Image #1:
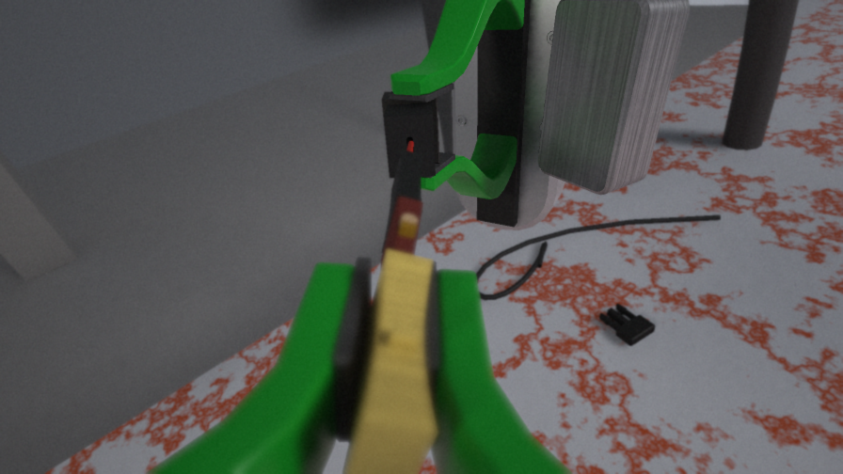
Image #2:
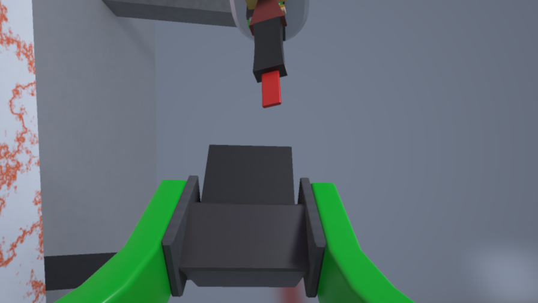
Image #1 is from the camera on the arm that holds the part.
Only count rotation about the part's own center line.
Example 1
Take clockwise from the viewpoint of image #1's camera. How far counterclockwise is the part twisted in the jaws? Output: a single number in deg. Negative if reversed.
-12

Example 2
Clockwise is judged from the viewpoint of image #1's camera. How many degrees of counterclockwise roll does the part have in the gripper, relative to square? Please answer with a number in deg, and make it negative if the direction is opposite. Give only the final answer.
-12

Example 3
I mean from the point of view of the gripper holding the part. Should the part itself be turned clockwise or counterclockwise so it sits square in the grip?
Counterclockwise

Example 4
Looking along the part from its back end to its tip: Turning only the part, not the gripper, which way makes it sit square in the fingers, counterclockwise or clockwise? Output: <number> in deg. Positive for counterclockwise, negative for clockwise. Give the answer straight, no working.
12

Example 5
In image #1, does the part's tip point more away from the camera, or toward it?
Away
